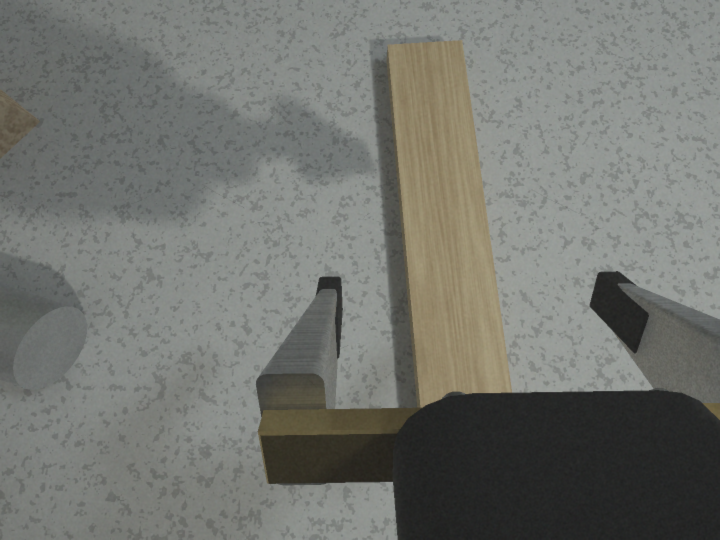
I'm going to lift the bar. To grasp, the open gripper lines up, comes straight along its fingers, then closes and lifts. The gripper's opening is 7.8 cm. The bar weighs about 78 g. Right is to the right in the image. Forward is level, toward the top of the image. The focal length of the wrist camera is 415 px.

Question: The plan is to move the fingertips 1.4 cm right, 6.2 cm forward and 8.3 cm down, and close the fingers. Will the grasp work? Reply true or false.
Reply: true

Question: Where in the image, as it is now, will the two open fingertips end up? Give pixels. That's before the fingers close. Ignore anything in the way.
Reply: (376, 208) and (521, 205)

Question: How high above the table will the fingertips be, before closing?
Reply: 0.9 cm

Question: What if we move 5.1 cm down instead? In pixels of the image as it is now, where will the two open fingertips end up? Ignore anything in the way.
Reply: (348, 315) and (529, 312)

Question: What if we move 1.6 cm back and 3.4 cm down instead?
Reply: (346, 350) and (550, 347)

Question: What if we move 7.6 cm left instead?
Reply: (101, 294) and (349, 290)

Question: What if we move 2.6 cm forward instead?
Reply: (343, 216) and (582, 211)

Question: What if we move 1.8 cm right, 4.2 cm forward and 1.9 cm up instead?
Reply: (401, 138) and (670, 133)

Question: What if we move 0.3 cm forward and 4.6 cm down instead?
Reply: (348, 307) and (533, 303)

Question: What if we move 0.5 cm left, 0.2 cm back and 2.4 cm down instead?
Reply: (331, 310) and (544, 306)

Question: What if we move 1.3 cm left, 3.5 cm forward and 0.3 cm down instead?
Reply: (305, 194) and (535, 189)
